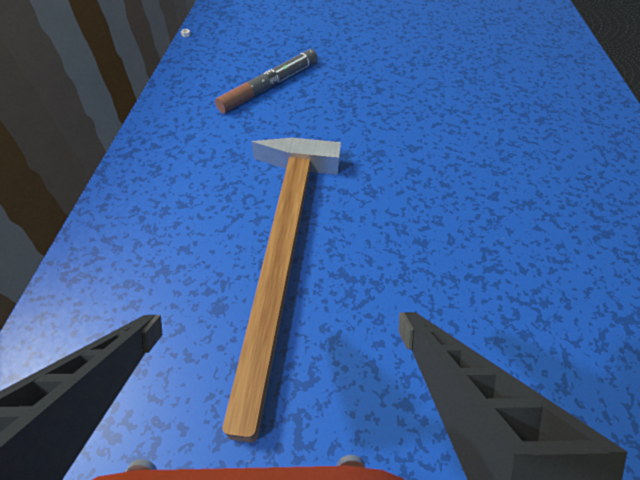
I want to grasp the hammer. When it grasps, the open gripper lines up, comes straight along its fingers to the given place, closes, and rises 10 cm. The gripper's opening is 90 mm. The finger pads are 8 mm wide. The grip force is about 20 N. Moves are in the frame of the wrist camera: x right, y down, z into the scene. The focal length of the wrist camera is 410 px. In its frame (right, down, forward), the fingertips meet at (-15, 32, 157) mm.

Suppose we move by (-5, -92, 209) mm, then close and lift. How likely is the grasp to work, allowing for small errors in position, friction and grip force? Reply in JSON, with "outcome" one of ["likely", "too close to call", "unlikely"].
{"outcome": "likely"}
